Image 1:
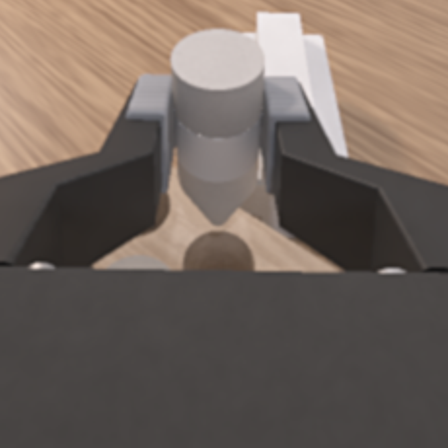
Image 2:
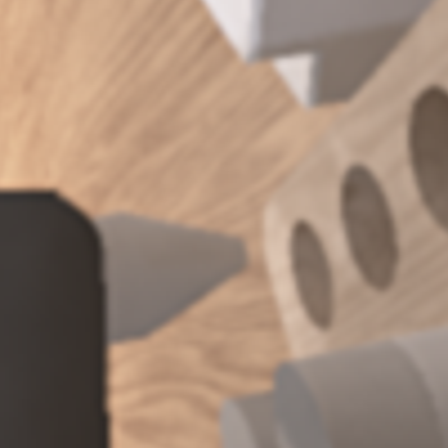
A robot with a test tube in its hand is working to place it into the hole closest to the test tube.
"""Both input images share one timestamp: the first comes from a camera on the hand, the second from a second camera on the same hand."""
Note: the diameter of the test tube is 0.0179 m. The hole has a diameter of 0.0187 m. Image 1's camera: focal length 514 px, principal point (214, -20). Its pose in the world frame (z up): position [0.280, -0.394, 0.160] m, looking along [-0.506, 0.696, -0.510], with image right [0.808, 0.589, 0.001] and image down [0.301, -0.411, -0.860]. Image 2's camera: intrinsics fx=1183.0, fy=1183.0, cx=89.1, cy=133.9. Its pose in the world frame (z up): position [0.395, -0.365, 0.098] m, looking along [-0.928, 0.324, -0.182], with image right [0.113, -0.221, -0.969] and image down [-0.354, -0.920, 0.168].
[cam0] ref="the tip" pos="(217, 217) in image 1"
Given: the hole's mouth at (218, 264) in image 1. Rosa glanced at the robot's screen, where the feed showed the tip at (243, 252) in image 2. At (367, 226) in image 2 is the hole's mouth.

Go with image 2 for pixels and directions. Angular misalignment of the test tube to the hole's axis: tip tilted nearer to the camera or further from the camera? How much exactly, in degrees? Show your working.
If it were straight, the test tube would be seen about 73° from end-on
It's seen about 73° from end-on
Its tail end leans 73 - 73 = 0°
Answer: 0°
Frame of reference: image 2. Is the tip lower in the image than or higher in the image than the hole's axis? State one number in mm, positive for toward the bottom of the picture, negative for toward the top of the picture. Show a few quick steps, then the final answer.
Tip at (243, 252), hole at (367, 226)
Gap along the axis ≈ 18.9 mm
Pushed straight in, it lands at (367, 228)
Its miss has a component of 1.1 px toward the bottom of the picture
Scale that way ≈ 6.99 px/mm
Offset = 1.1 / 6.99 = 0.2 mm
Answer: 0.2
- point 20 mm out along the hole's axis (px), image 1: (219, 215)
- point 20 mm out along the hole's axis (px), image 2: (236, 252)
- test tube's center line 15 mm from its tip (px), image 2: (141, 272)
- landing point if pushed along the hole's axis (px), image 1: (217, 263)
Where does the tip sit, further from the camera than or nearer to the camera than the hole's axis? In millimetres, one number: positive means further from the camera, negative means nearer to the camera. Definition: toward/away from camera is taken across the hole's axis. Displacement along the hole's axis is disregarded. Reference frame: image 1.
0.1
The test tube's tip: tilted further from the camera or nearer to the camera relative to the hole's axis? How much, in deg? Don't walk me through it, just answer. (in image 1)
0°
